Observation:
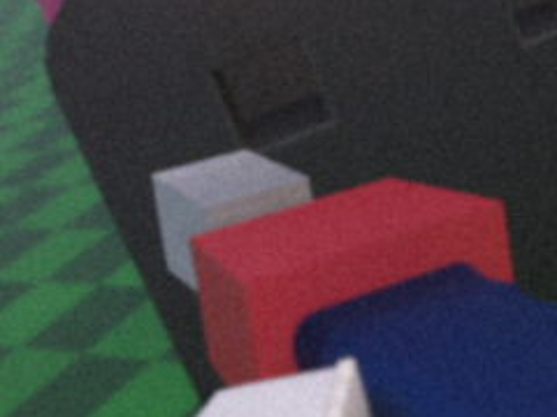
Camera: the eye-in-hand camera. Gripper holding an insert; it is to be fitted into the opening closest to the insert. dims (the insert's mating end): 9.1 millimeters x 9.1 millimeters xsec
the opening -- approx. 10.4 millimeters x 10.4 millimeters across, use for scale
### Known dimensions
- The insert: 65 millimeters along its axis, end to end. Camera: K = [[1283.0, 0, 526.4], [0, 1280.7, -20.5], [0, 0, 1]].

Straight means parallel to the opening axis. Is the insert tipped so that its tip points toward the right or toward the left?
Its tip points toward the left.

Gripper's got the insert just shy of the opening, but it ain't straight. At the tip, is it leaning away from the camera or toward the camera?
Away

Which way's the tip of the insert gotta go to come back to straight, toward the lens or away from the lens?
Toward

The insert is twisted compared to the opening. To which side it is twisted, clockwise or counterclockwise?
Clockwise

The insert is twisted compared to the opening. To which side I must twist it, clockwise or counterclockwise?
Counterclockwise

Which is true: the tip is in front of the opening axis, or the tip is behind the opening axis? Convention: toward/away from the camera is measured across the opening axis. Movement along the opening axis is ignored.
behind

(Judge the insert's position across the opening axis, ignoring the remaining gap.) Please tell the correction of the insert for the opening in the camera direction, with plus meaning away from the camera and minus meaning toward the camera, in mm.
-3.7 mm
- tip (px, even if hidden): (206, 207)
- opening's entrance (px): (272, 97)
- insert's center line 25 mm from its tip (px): (309, 269)
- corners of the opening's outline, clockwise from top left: (210, 73), (299, 38), (332, 120), (245, 155)
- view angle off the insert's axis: 22.0°
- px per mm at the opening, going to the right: 9.1
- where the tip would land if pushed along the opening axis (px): (209, 132)
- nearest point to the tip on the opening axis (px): (280, 165)
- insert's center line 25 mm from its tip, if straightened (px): (201, 329)
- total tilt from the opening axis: 21.0°
